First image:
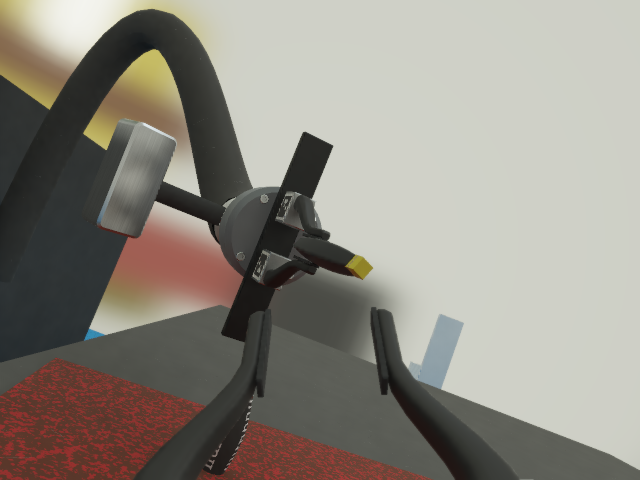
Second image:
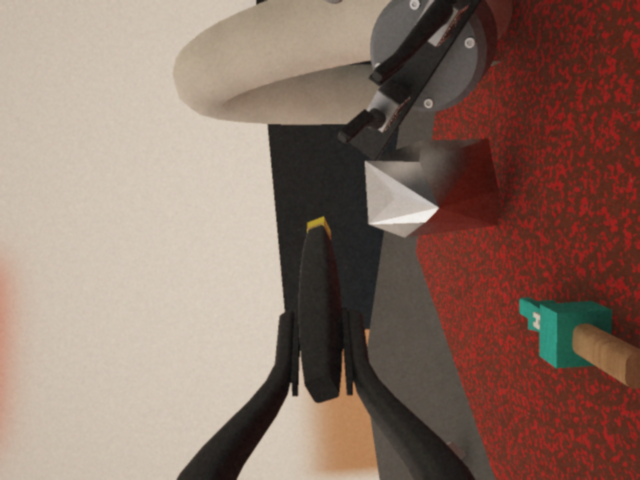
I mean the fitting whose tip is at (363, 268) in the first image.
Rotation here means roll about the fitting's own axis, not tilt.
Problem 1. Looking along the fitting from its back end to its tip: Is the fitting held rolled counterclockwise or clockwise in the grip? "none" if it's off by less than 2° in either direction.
counterclockwise
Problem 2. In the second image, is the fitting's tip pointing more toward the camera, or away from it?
away
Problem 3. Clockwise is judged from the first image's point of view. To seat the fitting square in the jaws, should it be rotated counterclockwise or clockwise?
counterclockwise
